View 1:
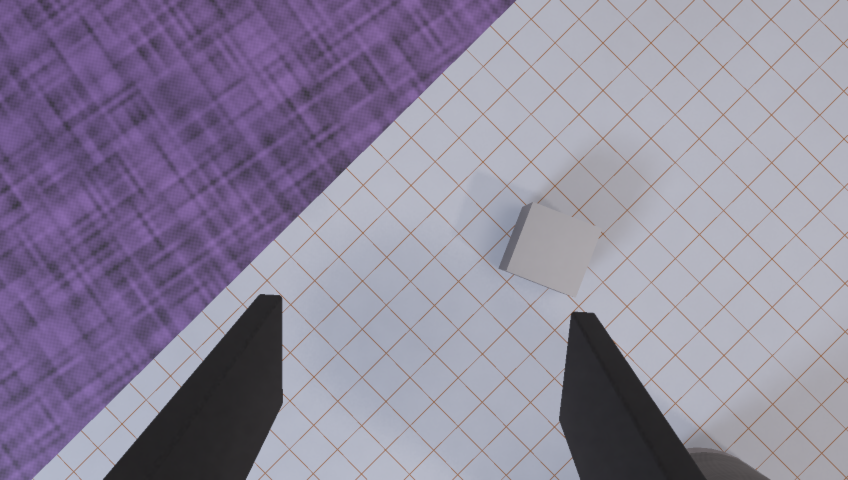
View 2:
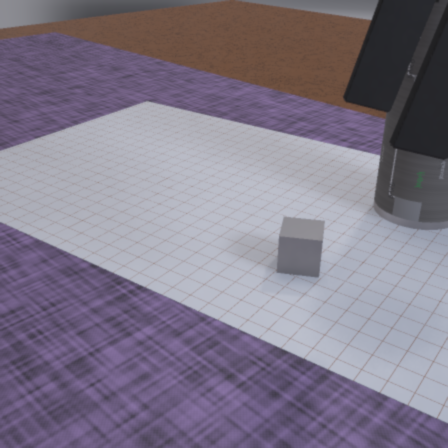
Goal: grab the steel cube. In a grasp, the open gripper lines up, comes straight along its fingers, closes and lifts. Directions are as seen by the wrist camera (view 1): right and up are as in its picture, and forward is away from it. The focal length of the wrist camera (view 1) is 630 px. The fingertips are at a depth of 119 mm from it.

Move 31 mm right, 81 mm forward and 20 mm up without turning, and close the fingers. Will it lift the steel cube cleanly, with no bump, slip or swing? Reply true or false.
true

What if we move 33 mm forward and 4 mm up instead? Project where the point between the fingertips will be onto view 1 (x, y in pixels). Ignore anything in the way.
[423, 316]

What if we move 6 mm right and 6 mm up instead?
[453, 324]
